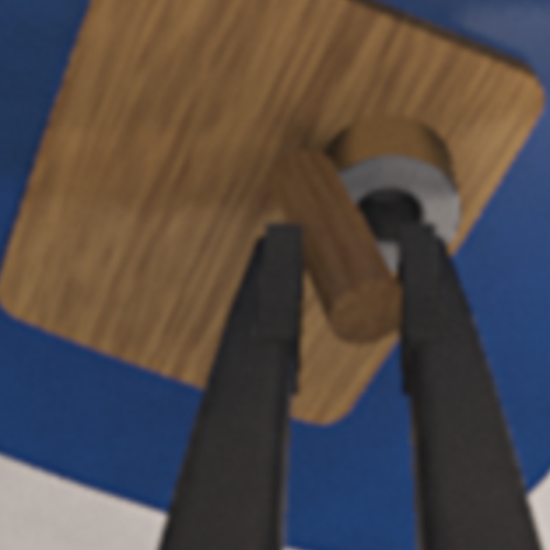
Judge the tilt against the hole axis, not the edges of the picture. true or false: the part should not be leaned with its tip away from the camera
true
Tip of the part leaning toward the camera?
No
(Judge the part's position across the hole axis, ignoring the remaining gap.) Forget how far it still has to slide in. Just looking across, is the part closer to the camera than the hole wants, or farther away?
closer
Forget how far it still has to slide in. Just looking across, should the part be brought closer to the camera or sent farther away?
farther away
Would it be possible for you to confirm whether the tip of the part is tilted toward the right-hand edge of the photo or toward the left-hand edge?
It is tilted toward the left-hand edge.
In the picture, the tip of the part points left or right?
left
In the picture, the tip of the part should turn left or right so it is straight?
right
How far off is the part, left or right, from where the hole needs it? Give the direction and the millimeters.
13.5 mm left
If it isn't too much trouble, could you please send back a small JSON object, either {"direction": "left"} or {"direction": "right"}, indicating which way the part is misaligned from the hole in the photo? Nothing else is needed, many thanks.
{"direction": "left"}
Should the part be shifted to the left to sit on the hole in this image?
No
